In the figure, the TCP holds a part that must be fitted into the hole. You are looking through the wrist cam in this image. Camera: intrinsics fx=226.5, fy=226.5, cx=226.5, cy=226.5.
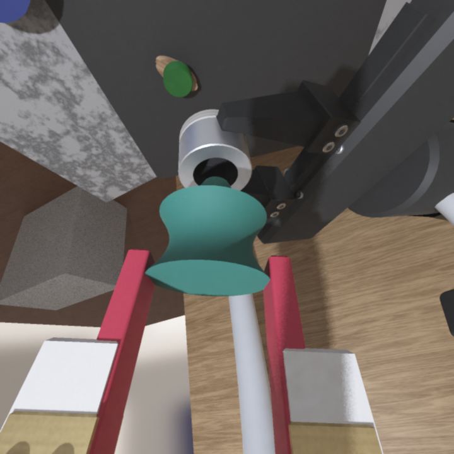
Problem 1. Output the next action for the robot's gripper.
Swing the part's tail end 7.3 degrees right and 2.9 degrees closer to the camera, pivoting on its leading end. Shift the part 2.0 mm farther from the camera. Then guide it straight in.

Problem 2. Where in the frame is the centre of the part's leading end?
(216, 185)

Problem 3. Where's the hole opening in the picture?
(215, 175)

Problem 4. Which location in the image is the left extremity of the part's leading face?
(203, 184)

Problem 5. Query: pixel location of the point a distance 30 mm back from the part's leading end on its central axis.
(210, 253)

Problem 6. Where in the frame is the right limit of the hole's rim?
(238, 173)

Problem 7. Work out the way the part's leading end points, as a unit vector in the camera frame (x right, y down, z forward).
[0.04, -0.87, 0.49]

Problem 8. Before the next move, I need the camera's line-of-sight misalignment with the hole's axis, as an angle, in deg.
44.5 degrees

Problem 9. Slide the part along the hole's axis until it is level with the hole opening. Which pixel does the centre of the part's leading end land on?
(215, 172)

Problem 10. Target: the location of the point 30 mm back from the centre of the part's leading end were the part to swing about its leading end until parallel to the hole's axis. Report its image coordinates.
(221, 251)
